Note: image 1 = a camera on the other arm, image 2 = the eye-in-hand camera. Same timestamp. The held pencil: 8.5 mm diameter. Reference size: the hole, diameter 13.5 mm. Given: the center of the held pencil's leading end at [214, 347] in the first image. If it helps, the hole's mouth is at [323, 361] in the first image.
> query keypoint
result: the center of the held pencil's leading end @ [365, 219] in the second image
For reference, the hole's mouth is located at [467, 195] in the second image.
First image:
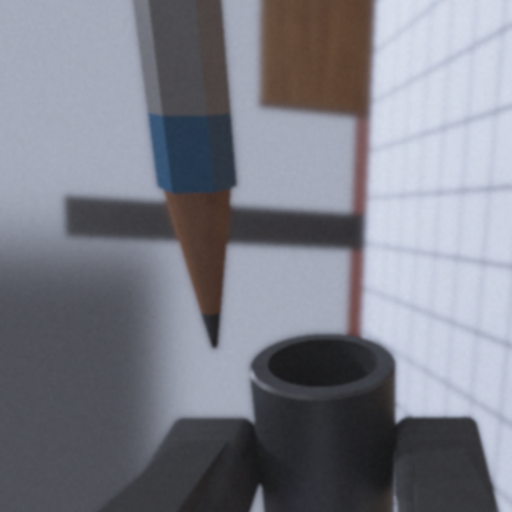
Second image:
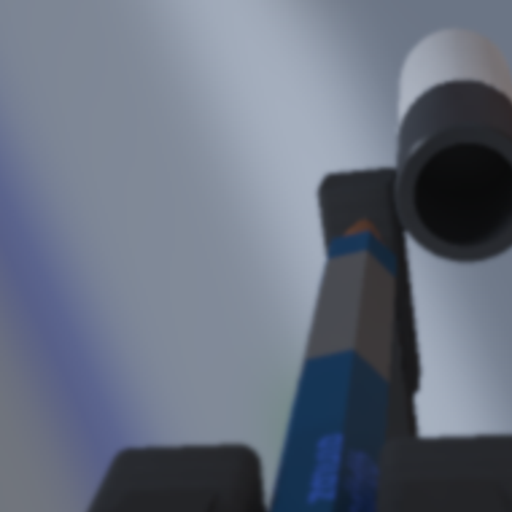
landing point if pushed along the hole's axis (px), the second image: [366, 213]
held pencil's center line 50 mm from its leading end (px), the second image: [343, 375]
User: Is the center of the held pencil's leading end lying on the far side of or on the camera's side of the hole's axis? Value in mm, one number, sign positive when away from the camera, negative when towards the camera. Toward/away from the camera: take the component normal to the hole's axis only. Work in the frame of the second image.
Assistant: 2.5
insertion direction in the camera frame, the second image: [-0.01, -0.46, 0.89]
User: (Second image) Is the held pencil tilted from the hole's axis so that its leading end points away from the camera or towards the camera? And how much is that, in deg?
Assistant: away, 3°
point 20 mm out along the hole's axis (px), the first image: [315, 196]
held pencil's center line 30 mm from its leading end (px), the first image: [185, 71]
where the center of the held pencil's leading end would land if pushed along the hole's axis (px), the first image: [217, 364]
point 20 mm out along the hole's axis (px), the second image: [473, 252]
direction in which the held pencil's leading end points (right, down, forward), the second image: [0.00, -0.41, 0.91]
